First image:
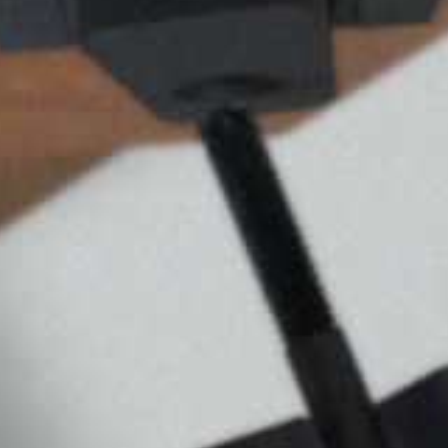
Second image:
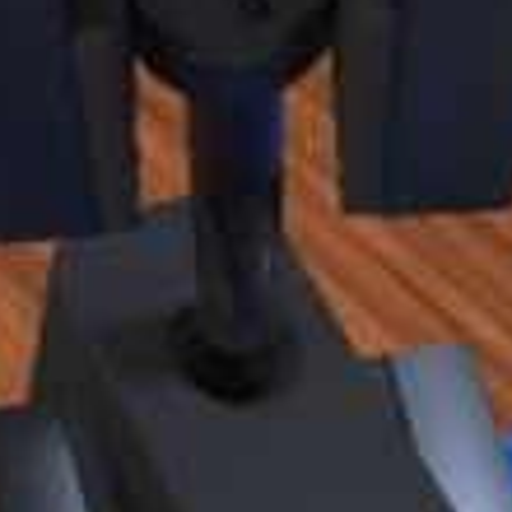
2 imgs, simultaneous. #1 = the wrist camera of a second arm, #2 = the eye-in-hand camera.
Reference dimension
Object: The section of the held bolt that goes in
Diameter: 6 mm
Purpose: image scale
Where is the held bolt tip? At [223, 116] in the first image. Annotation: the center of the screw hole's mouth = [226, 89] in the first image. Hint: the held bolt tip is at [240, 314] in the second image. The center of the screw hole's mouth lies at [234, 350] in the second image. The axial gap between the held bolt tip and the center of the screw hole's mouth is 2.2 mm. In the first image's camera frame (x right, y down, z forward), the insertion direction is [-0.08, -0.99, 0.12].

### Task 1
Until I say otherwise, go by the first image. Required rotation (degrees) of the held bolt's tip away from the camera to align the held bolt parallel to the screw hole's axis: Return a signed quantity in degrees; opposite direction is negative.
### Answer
-8.5

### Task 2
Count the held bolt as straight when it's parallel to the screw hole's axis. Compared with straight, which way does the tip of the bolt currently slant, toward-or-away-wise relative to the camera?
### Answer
Away from the camera

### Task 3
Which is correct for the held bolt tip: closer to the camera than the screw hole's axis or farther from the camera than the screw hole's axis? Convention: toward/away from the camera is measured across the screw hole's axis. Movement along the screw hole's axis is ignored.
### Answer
Farther

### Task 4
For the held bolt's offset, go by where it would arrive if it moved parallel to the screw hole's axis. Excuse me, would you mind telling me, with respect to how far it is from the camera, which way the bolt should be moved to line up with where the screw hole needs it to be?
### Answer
Nearer the camera

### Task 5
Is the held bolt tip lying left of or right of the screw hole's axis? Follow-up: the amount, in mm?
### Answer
1 mm left

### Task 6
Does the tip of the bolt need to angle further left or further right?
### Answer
Further right
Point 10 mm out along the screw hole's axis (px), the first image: [235, 195]
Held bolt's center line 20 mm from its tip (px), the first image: [302, 312]
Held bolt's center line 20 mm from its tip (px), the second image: [236, 178]
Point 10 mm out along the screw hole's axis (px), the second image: [264, 264]
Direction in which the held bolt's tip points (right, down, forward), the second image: [0.11, 0.28, 0.95]
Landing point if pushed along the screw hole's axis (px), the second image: [234, 332]
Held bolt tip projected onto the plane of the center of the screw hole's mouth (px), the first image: [221, 93]

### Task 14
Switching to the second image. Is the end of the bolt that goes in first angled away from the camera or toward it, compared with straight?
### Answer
away

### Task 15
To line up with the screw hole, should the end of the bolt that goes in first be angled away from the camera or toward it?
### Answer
toward
